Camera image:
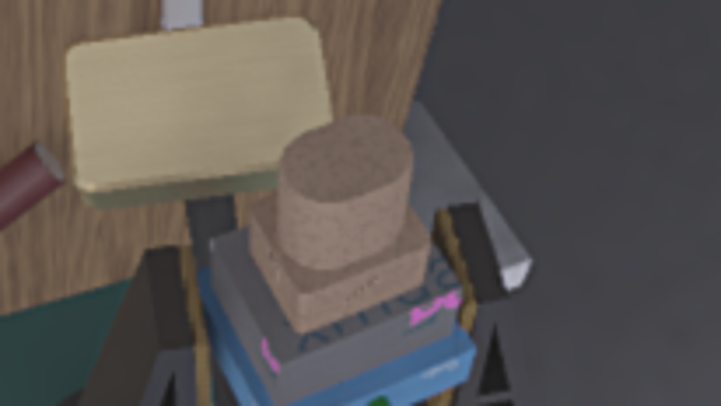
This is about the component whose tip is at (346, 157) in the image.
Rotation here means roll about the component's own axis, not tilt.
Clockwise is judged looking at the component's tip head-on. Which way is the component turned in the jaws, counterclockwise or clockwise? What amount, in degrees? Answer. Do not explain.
15° counterclockwise
